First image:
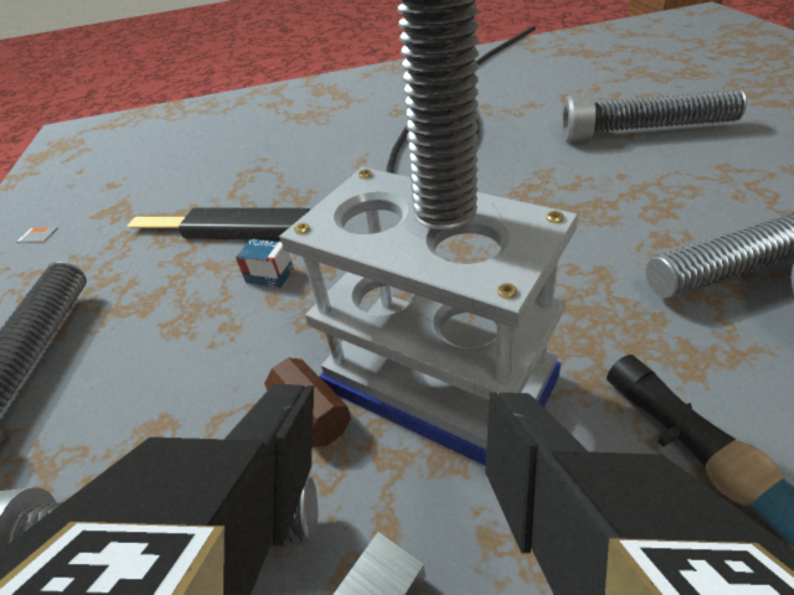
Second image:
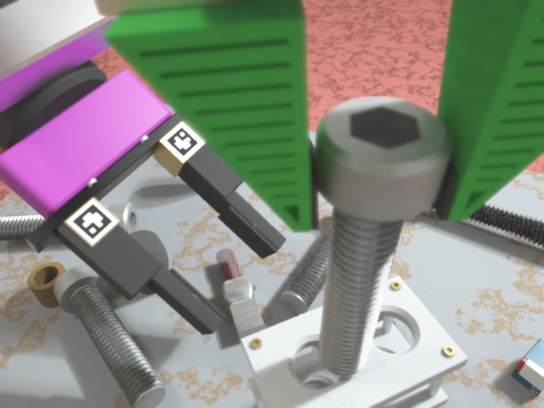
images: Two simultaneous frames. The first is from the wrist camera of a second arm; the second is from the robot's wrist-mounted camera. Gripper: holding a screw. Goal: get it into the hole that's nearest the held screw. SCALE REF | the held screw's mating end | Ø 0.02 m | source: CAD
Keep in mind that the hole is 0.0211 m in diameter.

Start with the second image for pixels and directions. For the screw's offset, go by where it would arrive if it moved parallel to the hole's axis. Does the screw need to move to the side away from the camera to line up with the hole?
No
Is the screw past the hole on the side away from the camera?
Yes
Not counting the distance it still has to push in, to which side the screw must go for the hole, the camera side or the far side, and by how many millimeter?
To the camera side, 2.1 mm.
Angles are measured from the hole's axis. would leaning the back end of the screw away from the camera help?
yes
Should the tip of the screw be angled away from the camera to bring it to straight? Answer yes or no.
no
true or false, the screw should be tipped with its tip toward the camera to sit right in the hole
true
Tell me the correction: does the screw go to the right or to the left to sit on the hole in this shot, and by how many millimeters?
To the left, 9.5 millimeters
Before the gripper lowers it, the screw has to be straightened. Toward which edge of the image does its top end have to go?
Left
